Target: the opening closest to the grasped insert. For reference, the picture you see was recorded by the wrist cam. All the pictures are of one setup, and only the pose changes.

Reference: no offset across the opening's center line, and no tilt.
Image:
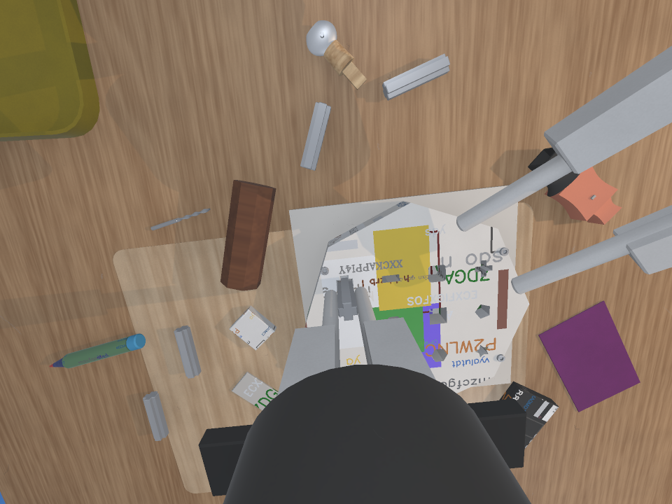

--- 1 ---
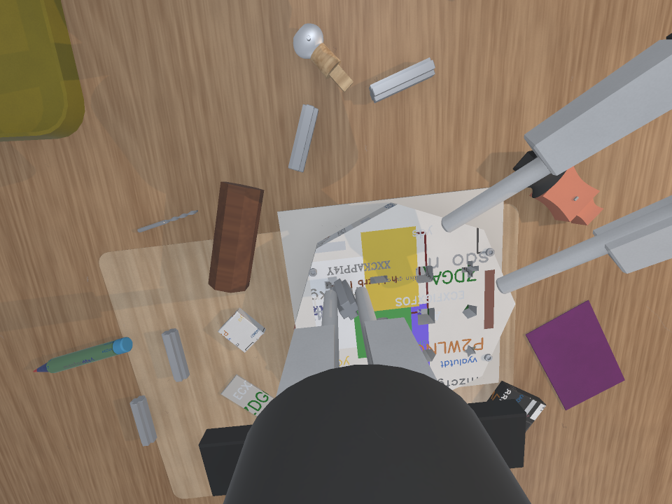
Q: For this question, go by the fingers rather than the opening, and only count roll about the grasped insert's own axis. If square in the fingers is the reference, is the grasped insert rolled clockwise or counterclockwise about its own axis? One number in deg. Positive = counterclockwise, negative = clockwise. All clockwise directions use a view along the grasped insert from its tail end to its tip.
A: +27
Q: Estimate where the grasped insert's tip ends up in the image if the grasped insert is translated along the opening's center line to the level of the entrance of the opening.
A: [340, 284]
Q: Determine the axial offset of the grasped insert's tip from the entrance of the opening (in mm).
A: 3

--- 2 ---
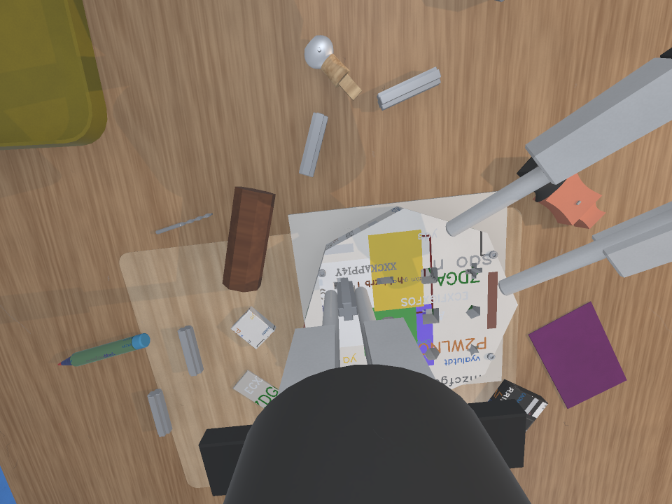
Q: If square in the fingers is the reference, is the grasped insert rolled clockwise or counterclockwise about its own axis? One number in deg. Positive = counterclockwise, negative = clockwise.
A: 0
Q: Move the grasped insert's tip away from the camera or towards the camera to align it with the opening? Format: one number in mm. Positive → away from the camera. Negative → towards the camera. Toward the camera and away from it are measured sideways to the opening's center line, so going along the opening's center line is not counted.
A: +4
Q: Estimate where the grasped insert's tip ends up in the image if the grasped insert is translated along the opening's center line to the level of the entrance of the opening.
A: [344, 279]
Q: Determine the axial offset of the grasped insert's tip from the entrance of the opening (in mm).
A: 12
